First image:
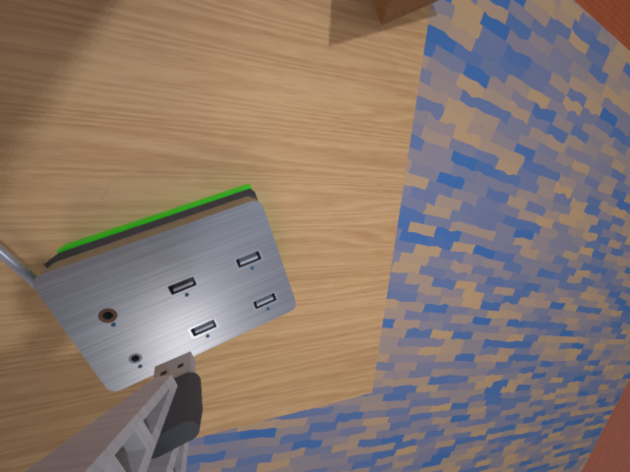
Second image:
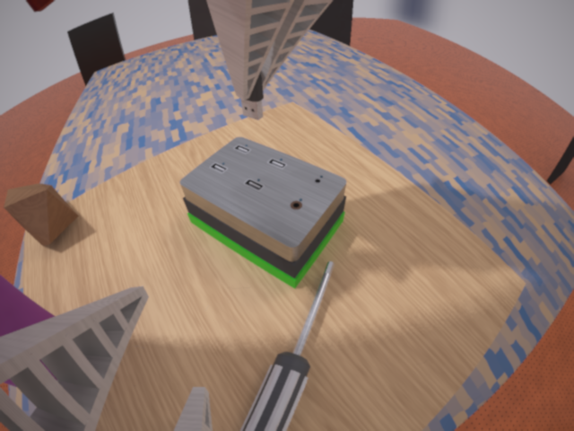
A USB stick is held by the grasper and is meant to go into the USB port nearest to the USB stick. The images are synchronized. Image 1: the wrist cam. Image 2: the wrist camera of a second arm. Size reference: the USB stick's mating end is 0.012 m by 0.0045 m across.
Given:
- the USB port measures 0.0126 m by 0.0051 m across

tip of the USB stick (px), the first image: (175, 363)
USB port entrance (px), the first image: (182, 285)
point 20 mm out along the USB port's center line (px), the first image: (180, 305)
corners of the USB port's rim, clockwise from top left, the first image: (167, 286), (193, 276), (197, 285), (171, 295)
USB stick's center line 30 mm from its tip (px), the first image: (170, 439)
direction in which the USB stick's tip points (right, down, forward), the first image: [-0.38, -0.25, 0.89]
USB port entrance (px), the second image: (253, 184)
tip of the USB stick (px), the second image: (253, 116)
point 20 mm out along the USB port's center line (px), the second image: (250, 162)
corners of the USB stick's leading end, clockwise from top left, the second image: (243, 115), (248, 112), (263, 117), (258, 120)
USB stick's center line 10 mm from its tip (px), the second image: (251, 100)
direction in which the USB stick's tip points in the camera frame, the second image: [0.04, 0.65, 0.75]
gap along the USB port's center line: 52.0 mm
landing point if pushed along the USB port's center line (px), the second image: (260, 182)
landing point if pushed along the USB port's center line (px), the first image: (182, 294)
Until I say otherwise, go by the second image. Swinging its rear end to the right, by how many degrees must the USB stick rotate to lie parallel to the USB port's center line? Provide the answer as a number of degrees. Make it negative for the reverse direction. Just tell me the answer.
1.0
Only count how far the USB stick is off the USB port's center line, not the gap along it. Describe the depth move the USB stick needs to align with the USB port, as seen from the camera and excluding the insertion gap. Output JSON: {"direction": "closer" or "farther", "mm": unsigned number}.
{"direction": "closer", "mm": 1.8}
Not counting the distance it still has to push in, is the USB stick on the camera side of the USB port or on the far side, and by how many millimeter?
On the far side, 1.8 mm.
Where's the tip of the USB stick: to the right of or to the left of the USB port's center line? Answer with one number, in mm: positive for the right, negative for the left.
4.7
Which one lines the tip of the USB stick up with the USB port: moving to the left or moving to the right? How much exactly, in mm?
left, 4.7 mm
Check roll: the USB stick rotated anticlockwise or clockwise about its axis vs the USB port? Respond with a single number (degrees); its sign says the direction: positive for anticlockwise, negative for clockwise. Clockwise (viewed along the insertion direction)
-2.7
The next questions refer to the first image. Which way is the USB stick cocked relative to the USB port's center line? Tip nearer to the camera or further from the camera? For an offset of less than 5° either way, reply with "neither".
neither
